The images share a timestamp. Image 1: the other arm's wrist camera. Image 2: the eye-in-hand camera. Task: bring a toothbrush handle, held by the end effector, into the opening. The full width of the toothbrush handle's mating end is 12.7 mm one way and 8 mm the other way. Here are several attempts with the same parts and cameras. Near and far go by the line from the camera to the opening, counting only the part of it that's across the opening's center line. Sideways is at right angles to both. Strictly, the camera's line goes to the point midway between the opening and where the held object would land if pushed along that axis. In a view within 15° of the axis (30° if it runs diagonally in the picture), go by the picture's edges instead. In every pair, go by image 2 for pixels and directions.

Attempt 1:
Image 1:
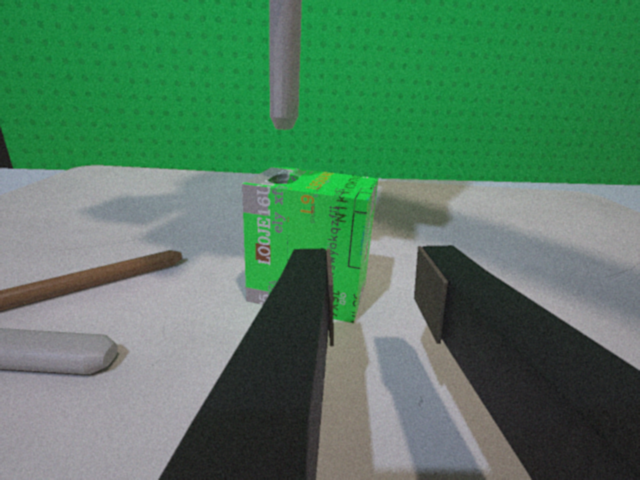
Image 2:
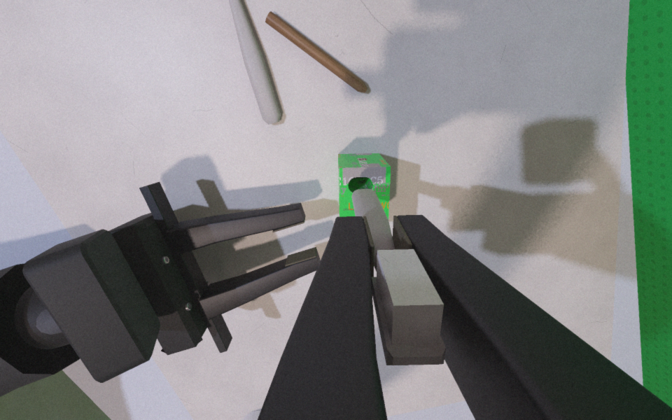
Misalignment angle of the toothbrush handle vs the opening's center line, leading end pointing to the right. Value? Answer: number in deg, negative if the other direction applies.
0
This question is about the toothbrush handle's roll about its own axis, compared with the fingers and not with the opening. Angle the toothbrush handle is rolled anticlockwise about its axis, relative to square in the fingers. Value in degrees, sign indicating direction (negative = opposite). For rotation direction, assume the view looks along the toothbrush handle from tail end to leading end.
0
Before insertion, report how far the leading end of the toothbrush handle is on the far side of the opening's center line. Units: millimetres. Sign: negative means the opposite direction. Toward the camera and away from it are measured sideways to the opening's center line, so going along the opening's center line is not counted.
0
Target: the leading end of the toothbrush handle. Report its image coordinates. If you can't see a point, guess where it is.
(363, 194)
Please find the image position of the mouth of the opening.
(360, 185)
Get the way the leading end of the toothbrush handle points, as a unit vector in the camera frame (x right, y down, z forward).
[-0.01, -0.35, 0.94]

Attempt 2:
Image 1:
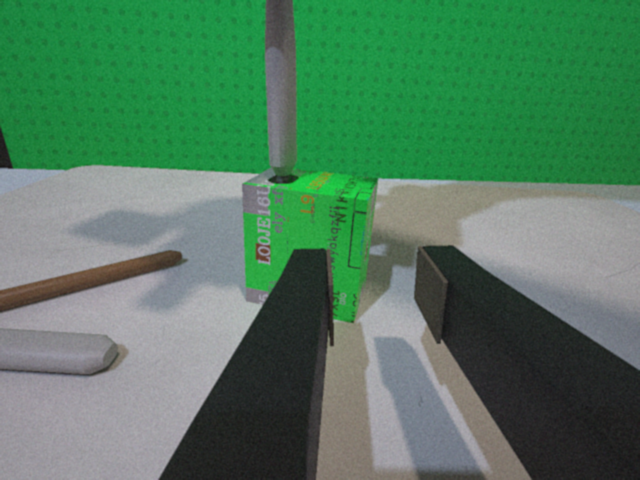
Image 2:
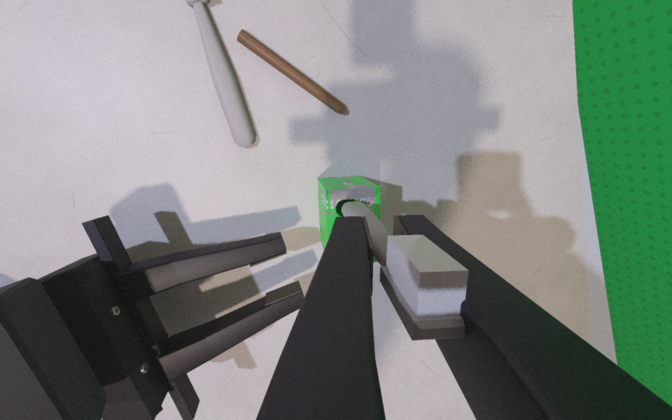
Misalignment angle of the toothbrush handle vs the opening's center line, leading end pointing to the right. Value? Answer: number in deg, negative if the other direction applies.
3
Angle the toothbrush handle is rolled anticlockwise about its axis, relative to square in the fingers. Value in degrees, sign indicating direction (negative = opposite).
-2
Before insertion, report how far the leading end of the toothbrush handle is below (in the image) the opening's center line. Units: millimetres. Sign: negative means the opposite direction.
-1
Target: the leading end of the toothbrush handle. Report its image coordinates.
(352, 207)
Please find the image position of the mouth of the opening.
(349, 208)
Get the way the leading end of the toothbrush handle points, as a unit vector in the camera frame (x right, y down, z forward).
[-0.10, -0.22, 0.97]

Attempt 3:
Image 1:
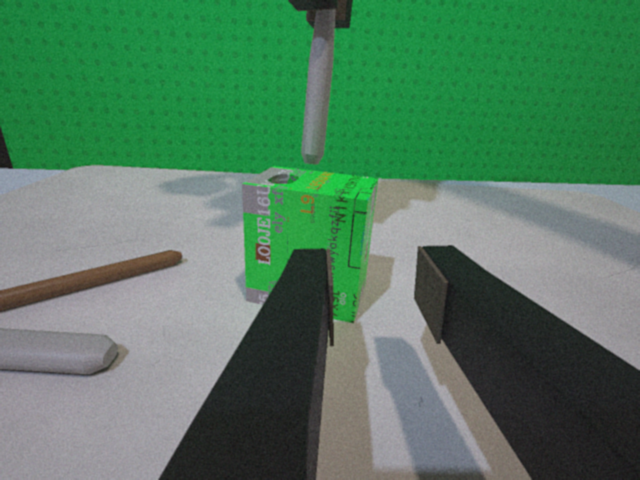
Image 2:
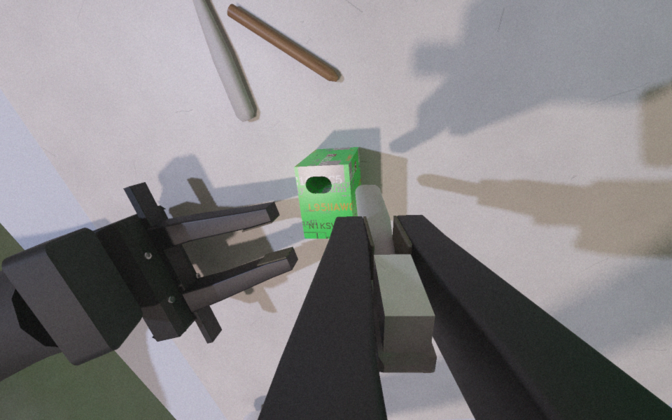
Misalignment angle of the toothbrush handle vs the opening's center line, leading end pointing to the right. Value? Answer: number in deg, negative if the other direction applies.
-8
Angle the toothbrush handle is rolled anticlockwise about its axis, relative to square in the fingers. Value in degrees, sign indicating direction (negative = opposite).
0
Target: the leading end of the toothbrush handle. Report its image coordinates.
(367, 189)
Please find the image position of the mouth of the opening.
(318, 185)
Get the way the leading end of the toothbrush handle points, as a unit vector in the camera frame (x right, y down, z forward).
[0.03, -0.39, 0.92]
